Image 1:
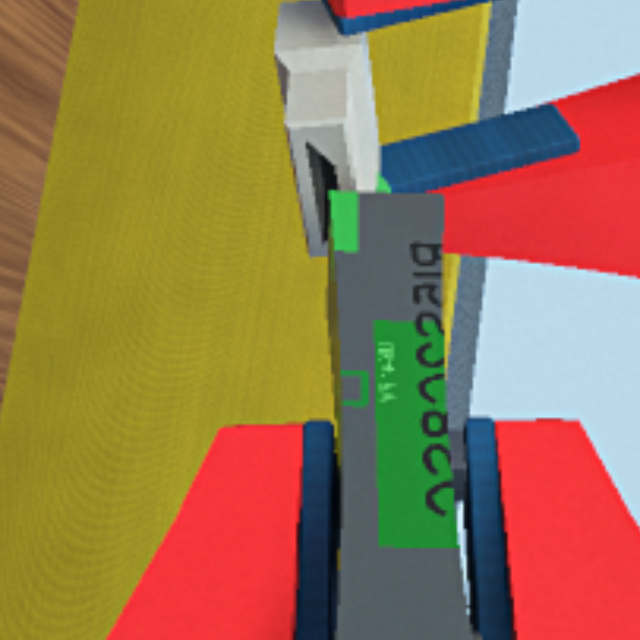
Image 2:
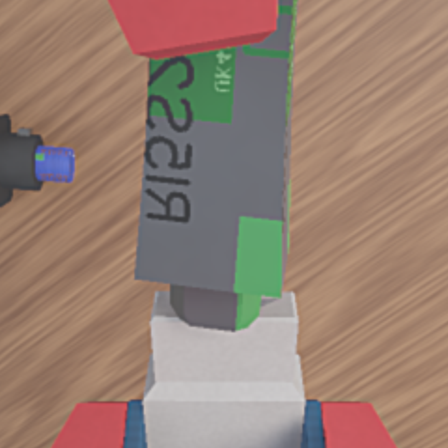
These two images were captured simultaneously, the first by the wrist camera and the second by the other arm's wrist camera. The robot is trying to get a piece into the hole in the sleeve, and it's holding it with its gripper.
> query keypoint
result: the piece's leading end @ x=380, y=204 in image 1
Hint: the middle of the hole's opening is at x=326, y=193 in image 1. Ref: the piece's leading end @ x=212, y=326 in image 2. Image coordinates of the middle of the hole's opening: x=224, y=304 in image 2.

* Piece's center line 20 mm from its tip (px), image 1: x=385, y=336
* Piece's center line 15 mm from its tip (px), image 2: x=218, y=204
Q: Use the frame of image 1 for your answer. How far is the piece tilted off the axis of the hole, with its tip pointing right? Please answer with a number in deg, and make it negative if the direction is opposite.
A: -0.7
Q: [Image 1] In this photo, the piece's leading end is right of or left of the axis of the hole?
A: Right
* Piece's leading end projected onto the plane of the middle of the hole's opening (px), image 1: x=380, y=199
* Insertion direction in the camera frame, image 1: [0.00, -0.68, 0.73]
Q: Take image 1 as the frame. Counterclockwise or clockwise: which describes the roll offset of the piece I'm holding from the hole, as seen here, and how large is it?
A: Clockwise, 8.5°.
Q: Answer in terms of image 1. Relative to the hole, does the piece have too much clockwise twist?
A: Yes.
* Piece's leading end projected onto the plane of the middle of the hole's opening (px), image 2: x=212, y=331
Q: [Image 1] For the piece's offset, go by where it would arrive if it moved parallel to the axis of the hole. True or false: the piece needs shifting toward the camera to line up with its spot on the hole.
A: True
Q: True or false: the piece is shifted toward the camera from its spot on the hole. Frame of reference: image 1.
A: False
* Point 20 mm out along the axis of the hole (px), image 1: x=320, y=332
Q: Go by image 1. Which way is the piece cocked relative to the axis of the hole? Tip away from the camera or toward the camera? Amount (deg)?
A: 2.7° away
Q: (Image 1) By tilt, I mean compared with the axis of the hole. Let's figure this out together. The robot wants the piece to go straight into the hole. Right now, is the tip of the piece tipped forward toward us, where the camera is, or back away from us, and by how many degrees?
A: Back away from us, 2.7 degrees.
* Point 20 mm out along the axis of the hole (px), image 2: x=224, y=141
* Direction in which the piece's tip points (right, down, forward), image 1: [-0.01, -0.64, 0.77]
